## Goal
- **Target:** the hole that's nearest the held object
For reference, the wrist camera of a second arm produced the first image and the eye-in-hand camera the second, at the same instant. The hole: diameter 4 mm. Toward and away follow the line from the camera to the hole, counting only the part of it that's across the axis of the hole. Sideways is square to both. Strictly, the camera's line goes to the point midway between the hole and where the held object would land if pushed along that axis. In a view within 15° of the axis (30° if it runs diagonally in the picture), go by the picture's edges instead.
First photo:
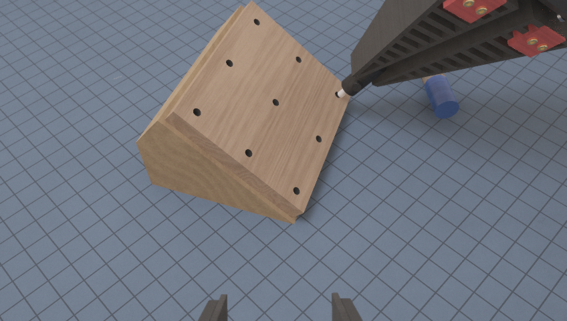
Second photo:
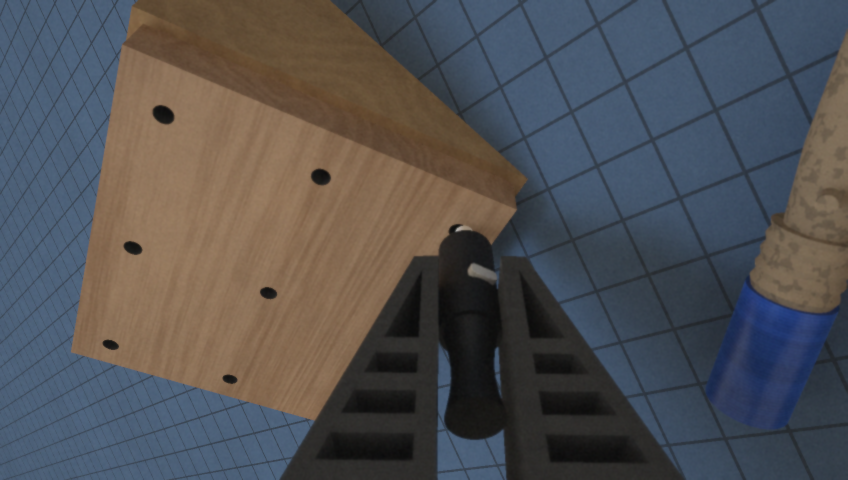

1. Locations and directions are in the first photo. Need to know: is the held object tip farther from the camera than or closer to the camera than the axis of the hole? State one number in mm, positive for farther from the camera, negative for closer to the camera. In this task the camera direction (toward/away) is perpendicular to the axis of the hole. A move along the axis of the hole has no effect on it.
1
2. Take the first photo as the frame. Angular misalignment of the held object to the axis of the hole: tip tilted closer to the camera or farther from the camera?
Closer
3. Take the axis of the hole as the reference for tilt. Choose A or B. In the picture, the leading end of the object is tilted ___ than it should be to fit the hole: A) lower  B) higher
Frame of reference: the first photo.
A
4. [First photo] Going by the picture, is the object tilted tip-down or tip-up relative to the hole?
tip-down
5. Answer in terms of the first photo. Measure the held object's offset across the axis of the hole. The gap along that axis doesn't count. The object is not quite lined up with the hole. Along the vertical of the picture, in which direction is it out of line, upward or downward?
Downward
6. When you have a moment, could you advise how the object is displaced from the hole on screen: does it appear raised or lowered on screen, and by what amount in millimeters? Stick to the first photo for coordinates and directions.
Lowered, 1 mm
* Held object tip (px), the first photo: (340, 94)
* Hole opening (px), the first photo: (337, 94)
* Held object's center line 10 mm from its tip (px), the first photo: (351, 85)
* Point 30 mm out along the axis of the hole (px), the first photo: (374, 70)
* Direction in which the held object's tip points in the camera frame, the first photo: [-0.58, 0.44, 0.69]
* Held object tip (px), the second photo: (464, 232)
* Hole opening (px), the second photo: (457, 231)
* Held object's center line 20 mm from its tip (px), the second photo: (467, 291)
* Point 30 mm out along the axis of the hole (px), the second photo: (460, 339)
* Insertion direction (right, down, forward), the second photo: [0.02, -0.64, 0.76]
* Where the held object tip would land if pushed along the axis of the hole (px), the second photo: (464, 231)
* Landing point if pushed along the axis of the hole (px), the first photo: (339, 95)
